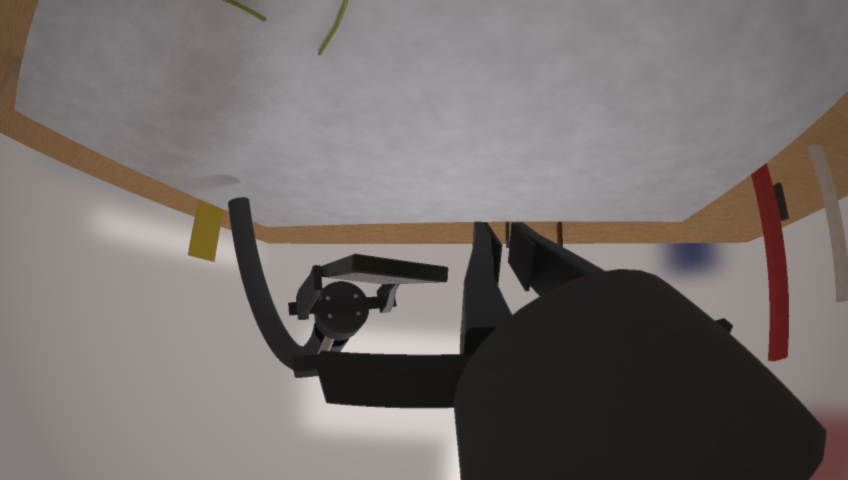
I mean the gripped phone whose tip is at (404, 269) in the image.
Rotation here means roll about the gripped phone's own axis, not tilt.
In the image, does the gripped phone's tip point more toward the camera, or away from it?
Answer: toward

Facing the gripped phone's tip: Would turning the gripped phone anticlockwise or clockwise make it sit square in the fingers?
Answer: anticlockwise

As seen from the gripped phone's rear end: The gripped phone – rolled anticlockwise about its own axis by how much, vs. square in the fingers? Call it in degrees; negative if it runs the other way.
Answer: 10

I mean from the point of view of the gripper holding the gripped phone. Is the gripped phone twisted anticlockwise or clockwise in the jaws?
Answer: anticlockwise
